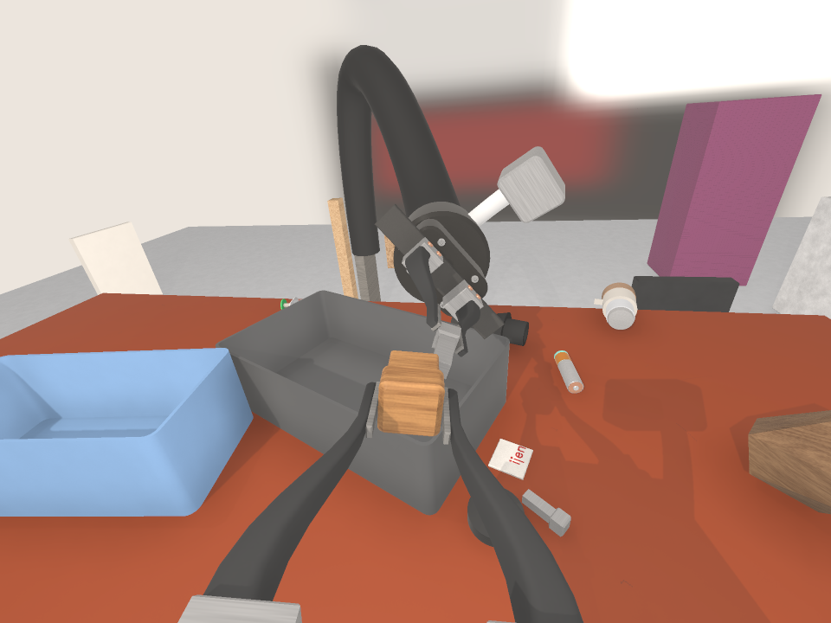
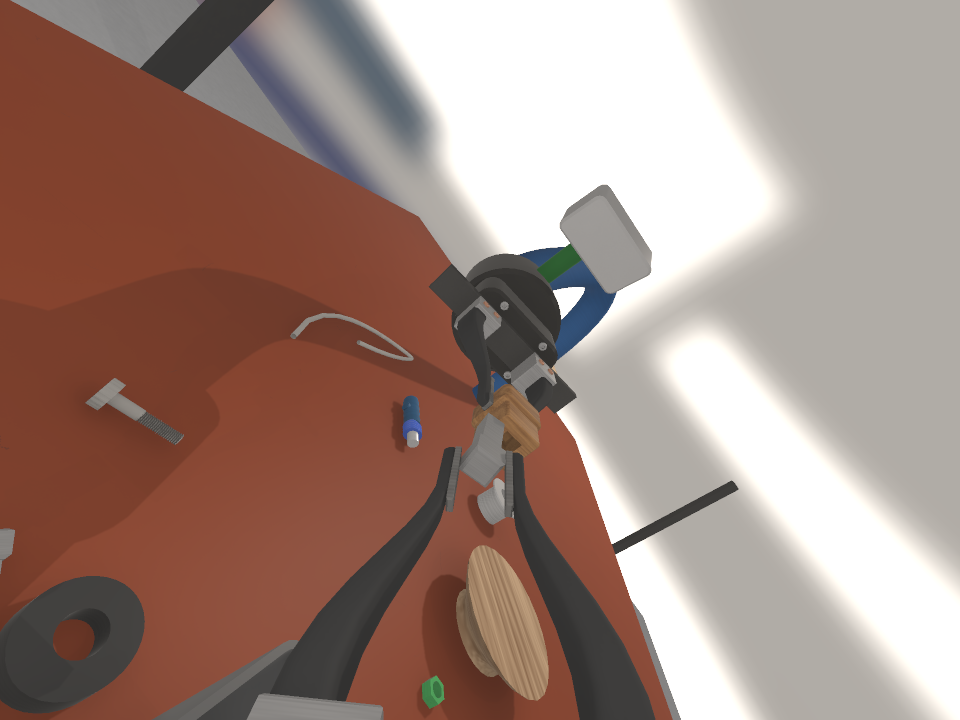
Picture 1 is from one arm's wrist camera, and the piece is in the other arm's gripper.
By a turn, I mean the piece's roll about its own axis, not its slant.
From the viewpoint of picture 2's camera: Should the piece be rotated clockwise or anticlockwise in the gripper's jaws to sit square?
Anticlockwise
